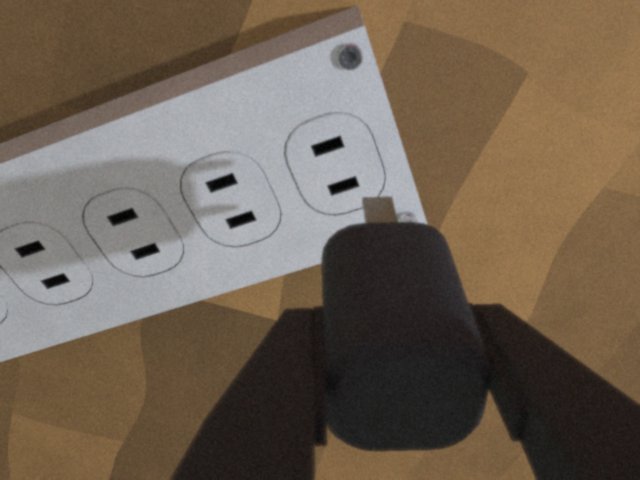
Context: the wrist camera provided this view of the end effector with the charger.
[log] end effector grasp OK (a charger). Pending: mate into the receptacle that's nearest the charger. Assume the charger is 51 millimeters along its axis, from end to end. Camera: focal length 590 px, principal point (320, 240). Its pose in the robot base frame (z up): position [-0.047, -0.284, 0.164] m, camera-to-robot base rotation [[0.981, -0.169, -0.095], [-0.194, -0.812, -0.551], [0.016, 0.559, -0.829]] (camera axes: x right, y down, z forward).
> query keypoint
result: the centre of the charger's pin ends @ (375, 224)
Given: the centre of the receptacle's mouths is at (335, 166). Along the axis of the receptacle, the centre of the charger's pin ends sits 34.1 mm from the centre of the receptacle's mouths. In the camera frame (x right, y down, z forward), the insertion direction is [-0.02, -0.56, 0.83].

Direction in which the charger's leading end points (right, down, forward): [-0.02, -0.56, 0.83]
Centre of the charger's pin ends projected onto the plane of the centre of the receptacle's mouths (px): (363, 155)
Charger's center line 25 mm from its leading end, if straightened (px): (388, 297)
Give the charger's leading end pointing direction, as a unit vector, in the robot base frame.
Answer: [0.00, 0.00, -1.00]
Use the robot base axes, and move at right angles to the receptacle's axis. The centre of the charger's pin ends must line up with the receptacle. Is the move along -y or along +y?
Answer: -y
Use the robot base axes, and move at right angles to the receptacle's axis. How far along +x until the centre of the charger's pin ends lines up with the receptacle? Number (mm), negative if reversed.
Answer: -8
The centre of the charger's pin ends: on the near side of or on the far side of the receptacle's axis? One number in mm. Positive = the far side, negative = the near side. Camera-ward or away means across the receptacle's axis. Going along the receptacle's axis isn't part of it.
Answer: -2
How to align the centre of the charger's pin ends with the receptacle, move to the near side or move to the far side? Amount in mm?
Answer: Far side, 2 mm
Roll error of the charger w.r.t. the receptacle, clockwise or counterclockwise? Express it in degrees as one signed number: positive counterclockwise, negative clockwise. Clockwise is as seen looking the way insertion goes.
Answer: -19
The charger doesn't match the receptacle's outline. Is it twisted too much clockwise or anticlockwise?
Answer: clockwise
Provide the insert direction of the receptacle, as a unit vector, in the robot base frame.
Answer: [0.00, 0.00, -1.00]
